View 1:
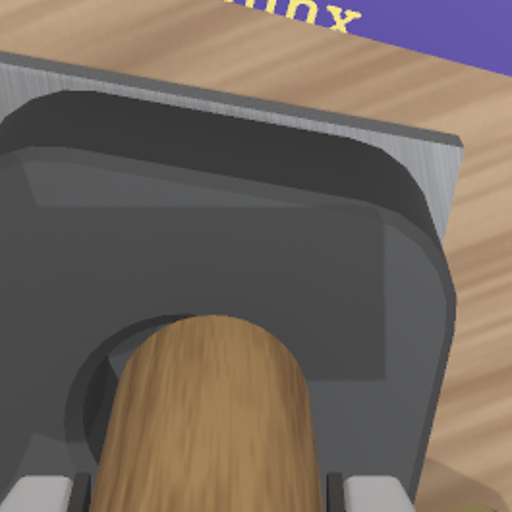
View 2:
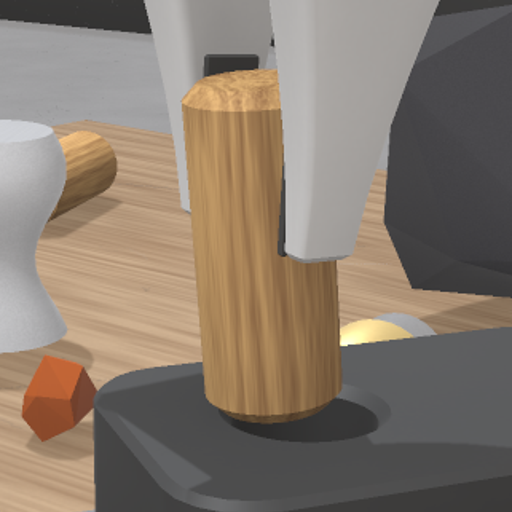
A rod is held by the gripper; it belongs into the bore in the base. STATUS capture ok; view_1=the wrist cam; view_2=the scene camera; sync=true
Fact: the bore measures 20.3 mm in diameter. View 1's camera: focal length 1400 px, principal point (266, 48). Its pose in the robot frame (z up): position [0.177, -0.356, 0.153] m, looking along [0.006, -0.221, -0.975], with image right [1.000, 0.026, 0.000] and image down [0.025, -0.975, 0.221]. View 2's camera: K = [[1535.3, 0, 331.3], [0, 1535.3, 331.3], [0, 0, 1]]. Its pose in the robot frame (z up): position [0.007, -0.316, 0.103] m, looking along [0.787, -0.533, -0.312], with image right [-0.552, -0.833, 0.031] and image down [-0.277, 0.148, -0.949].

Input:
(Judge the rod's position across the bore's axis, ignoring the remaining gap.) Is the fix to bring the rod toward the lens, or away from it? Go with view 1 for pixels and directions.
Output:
Away from the lens, 3.3 mm.

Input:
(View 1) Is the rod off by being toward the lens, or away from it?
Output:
Toward the lens, 3.3 mm.

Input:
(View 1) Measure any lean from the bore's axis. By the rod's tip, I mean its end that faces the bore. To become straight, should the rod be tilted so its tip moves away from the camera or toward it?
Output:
It should be tilted so its tip moves toward the camera.

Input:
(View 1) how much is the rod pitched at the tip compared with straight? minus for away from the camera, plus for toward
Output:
-5°

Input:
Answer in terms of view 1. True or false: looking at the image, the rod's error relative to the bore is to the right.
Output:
True

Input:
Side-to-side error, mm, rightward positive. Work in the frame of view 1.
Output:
2.5 mm

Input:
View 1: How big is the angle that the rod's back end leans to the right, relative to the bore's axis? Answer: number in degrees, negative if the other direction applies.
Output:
1

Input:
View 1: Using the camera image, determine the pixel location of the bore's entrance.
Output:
(184, 426)

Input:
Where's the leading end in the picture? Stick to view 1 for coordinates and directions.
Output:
(212, 401)

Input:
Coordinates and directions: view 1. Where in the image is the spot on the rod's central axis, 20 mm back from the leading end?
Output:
(208, 495)

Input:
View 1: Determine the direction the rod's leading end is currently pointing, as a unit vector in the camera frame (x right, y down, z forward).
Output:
[-0.02, -0.14, 0.99]

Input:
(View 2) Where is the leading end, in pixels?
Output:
(274, 401)

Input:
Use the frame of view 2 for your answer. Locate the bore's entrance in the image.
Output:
(304, 409)

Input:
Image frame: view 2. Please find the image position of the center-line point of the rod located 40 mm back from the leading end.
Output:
(256, 111)

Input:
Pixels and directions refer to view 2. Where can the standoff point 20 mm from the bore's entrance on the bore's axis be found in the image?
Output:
(308, 267)

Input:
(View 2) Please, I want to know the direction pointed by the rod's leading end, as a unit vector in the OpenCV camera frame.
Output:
[0.05, 0.94, 0.34]

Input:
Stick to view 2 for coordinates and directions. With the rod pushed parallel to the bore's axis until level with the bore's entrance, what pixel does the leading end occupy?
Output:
(274, 407)

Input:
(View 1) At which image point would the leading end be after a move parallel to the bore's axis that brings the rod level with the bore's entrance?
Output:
(213, 397)

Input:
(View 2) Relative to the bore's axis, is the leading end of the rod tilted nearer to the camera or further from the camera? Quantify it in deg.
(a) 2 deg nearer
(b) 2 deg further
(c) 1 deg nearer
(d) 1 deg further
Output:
b

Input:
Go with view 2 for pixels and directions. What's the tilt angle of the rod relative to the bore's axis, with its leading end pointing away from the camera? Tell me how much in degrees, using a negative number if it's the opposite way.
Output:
2

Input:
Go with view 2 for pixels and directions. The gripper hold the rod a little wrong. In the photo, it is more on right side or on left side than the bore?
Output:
Left side

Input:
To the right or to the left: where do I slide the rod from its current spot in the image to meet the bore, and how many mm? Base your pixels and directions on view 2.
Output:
To the right, 4.1 mm

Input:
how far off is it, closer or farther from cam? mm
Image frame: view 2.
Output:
farther, 0.6 mm

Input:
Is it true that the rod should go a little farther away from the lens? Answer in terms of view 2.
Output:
No
